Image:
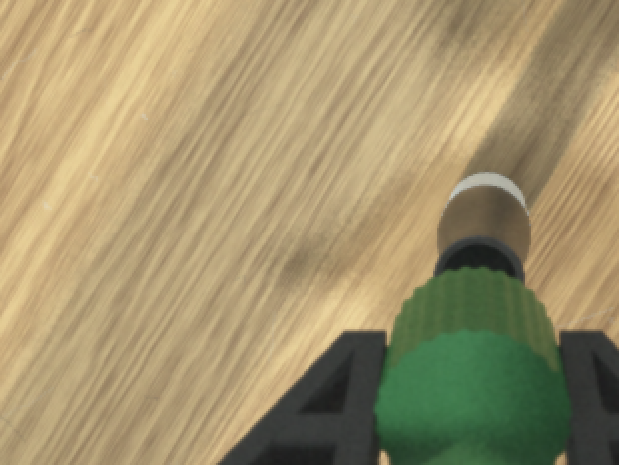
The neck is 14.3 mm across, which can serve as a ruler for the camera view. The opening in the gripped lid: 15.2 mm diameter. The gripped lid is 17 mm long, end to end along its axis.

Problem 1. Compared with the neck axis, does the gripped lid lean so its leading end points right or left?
Left
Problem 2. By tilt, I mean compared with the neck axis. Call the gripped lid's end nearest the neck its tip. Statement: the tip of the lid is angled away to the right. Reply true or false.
false
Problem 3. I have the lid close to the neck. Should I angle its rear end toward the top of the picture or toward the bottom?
Top
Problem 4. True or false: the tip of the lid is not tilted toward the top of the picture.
False
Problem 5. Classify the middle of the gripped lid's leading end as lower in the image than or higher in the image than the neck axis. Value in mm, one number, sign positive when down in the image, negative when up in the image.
1.6
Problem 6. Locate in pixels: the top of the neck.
[479, 282]
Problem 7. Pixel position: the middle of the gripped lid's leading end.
[473, 344]
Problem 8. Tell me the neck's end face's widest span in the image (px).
93
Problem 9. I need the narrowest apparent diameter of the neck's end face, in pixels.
91
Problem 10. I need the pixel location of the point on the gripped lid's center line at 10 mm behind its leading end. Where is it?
[473, 385]
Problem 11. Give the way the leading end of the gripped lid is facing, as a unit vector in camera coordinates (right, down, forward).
[0.00, -0.23, 0.97]
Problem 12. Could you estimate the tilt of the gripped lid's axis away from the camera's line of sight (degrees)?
26
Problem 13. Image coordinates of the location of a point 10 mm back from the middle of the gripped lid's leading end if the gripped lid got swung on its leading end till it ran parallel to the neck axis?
[470, 371]
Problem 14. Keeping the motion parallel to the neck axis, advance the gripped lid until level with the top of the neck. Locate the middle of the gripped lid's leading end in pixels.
[478, 292]
